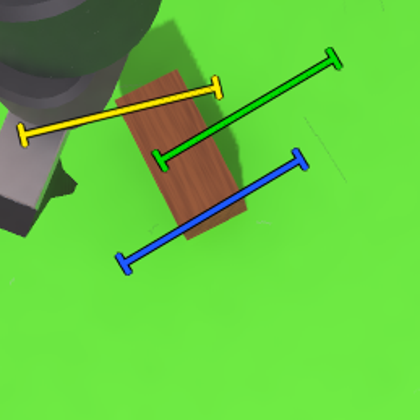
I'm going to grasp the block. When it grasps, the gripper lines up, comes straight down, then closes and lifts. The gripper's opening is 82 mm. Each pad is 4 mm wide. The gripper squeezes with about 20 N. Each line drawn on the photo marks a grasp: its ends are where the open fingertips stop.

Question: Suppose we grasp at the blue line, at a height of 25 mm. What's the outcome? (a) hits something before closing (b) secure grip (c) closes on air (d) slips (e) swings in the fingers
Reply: b
